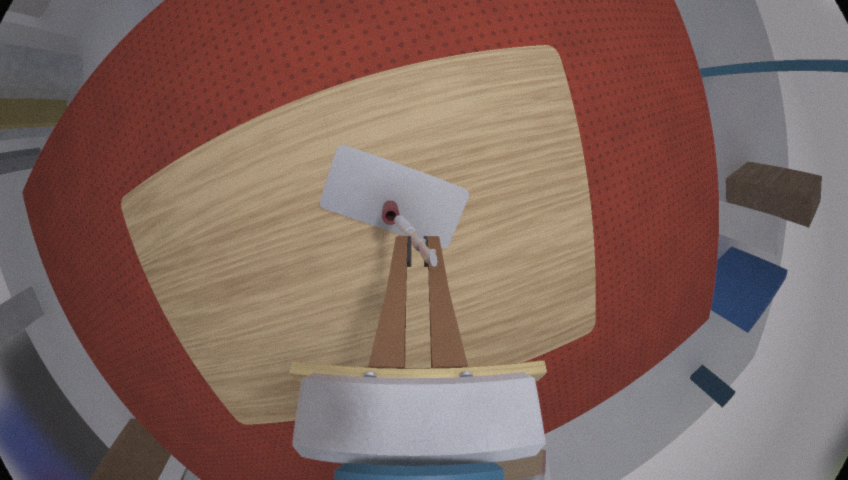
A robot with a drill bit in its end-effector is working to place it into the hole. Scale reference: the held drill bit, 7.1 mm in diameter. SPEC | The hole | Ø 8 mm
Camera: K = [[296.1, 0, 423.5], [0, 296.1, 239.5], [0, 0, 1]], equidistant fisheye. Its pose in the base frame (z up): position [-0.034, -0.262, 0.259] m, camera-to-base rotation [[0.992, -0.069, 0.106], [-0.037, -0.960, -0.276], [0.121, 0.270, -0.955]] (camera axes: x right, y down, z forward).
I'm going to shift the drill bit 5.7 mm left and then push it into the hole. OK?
Not yet. Swing the drill bit's rear end 7.9 degrees left, pivoting on its leading end. Then make that move, and slide it straight in.
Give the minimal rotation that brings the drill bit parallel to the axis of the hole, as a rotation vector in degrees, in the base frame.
[0, -8, 0]
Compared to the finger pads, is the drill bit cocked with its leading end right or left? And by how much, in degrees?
13.7 degrees left
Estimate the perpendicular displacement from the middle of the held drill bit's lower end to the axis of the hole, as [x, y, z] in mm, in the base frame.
[-5.7, -0.1, 0.0]
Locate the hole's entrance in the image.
[390, 216]
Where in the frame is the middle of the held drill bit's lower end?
[399, 220]
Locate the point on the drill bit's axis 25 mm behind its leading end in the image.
[406, 228]
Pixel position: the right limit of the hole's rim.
[396, 216]
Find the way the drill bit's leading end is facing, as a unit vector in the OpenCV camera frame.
[-0.26, -0.26, 0.93]
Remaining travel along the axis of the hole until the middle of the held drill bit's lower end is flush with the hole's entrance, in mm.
Can't tell exactly when looking along the axis: roughly 13 to 36 mm. A look from the side would settle it.
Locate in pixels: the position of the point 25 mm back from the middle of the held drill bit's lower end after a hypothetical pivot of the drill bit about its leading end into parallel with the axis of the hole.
[400, 228]
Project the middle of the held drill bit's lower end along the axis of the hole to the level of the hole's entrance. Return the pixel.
[398, 215]
